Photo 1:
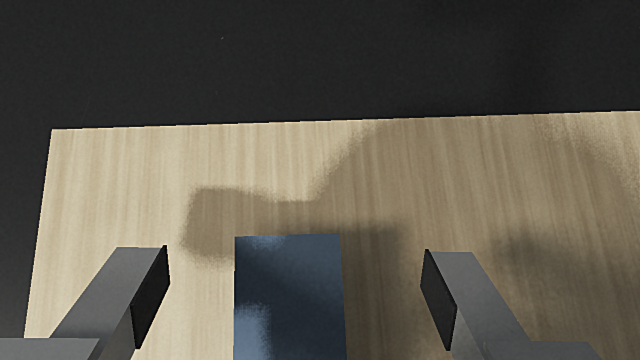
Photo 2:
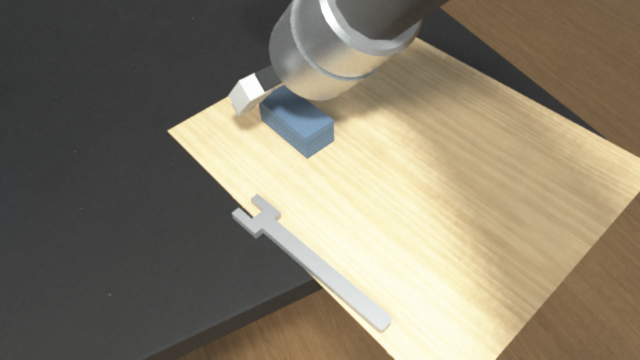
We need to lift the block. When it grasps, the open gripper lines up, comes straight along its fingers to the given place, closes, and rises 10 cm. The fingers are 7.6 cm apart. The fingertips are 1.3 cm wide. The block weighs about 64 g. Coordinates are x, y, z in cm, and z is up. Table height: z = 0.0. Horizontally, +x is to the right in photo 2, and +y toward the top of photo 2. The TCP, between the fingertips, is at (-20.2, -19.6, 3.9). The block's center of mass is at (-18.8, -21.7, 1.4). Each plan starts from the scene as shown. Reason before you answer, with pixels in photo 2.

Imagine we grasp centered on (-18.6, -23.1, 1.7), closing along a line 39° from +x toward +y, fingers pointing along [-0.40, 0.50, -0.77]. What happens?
Open fingertips: (265, 147) and (329, 110)
Their height above the table: 1.7 cm
Way in: clear.
The fingers overlap it by 2.0 cm from their tips.
Width at the pads: 3.4 cm
Once gripped, the pads press on it head-on.
Weight: about 64 g
Center of mass: (295, 120)
The pads can hold that.
Answer: It's held firmly, and lifts cleanly.

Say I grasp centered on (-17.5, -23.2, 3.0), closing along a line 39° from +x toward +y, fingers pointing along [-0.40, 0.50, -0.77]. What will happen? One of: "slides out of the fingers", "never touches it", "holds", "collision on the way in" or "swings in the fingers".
Open fingertips: (275, 137) and (339, 100)
Their height above the table: 3.0 cm
Way in: clear.
The fingers overlap it by 0.2 cm from their tips.
Width at the pads: 3.4 cm
Once gripped, the pads press on it head-on.
Weight: about 64 g
Center of mass: (295, 120)
The pads can hold that.
Answer: holds

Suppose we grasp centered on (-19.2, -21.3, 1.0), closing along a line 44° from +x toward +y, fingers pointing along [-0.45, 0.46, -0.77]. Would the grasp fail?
Open fingertips: (263, 140) and (320, 102)
Their height above the table: 1.0 cm
Way in: clear.
The fingers overlap it by 2.9 cm from their tips.
Width at the pads: 3.5 cm
Once gripped, the pads press on it head-on.
Weight: about 64 g
Center of mass: (295, 120)
The pads can hold that.
Answer: No.
